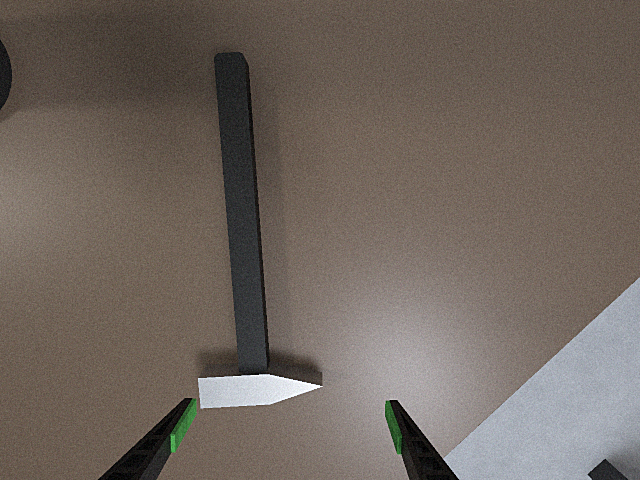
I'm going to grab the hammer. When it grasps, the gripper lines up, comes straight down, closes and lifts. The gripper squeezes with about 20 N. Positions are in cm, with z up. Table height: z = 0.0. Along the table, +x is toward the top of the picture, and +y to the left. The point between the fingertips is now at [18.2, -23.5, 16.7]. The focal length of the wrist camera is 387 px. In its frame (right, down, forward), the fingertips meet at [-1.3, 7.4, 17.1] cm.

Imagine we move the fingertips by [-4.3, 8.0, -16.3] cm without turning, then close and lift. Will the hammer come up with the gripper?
No

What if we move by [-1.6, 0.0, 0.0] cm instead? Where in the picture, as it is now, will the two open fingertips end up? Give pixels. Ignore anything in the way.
[198, 439] and [384, 441]

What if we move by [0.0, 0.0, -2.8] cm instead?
[213, 377] and [375, 378]

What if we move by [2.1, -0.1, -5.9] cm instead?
[228, 317] and [369, 319]

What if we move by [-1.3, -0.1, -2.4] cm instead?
[213, 406] and [377, 407]
